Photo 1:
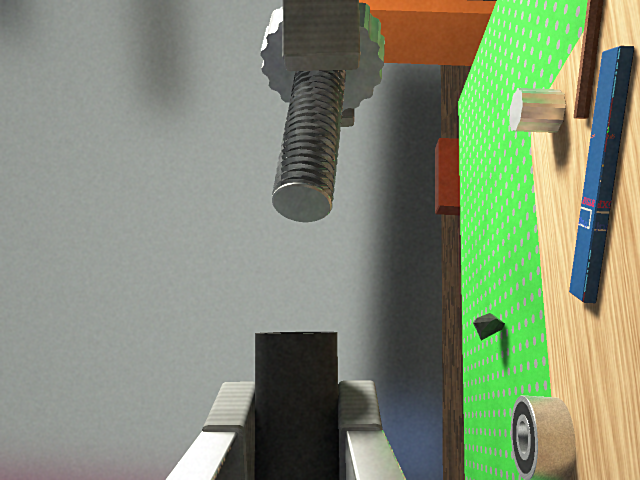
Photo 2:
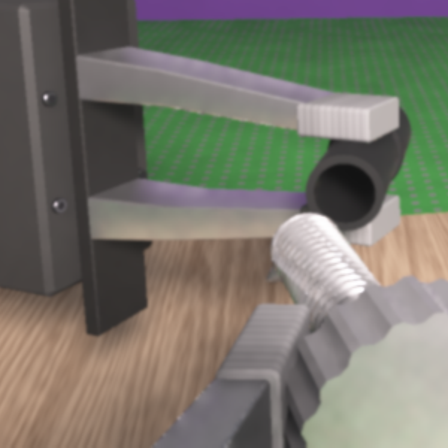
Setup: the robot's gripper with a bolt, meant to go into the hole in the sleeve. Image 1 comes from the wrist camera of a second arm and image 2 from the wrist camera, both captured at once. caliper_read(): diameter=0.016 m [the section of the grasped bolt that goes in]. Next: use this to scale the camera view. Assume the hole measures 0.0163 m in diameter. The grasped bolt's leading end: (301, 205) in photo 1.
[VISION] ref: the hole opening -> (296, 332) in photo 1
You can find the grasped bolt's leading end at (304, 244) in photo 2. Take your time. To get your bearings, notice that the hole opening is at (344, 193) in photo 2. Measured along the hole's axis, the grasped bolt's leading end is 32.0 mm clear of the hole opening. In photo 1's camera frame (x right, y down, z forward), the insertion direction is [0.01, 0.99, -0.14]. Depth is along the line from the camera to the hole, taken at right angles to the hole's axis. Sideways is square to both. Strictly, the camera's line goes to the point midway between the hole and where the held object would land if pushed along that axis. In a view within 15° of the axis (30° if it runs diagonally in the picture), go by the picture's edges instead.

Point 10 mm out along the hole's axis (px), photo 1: (296, 292)
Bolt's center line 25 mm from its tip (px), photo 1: (311, 135)
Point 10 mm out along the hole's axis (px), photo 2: (338, 205)
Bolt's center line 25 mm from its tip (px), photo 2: (338, 297)
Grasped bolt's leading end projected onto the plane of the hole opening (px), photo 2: (329, 200)
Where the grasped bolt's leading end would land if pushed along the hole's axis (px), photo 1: (302, 332)
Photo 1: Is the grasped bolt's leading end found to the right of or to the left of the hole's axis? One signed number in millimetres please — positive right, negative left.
+1.6
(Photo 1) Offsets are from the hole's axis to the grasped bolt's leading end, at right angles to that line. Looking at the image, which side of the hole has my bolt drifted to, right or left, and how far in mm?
Right, 1.6 mm
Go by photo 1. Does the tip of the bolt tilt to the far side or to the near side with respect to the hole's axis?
Near side
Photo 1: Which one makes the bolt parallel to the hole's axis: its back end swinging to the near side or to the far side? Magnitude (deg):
26 degrees to the near side
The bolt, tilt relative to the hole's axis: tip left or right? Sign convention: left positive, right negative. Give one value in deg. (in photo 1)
+7
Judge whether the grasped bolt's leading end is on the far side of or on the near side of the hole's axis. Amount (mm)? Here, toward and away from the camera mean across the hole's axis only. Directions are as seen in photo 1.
4.1 mm to the near side
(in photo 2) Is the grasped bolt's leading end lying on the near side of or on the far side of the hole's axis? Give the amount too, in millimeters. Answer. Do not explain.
3.6 mm to the far side
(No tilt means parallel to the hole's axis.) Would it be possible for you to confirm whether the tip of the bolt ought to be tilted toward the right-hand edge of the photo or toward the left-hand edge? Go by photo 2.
It ought to be tilted toward the right-hand edge.
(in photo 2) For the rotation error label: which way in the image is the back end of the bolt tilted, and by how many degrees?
Right, 26°
